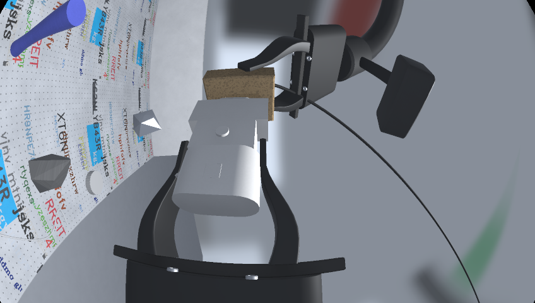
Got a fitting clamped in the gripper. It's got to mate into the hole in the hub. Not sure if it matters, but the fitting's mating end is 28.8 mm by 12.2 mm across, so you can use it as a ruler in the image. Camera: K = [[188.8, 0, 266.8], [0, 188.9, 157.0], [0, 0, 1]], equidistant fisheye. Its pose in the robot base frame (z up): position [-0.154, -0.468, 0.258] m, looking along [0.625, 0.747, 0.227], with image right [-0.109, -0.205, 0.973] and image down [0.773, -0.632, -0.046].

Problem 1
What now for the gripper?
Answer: Shift the fitting 5.9 mm right and 1.8 mm to the near side. Then push it straight in.

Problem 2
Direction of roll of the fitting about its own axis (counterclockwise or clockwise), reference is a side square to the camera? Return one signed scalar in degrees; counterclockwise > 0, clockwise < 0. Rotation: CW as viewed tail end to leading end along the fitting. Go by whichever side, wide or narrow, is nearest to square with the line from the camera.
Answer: 17

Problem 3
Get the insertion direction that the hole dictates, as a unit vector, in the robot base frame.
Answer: [-0.19, 0.97, 0.16]

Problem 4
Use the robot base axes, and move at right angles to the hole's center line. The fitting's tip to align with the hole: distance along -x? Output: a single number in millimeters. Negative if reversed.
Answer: 1.1

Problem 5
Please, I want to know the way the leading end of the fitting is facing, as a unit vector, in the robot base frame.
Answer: [-0.20, 0.96, 0.19]

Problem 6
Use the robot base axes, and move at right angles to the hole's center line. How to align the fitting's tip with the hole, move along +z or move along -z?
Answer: +z

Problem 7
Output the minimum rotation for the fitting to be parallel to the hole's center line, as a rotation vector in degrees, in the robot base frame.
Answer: [-2, 0, -1]
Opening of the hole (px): (243,100)
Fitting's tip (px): (234,103)
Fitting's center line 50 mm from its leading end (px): (223,155)
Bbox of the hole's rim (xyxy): [224, 93, 262, 107]
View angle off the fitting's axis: 35°
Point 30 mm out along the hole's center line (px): (239,126)
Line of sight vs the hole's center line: 33°
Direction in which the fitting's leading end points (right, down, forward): [0.01, -0.77, 0.64]
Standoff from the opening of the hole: 3.0 mm
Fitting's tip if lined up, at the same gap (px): (243,103)
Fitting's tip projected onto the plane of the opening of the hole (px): (235,101)
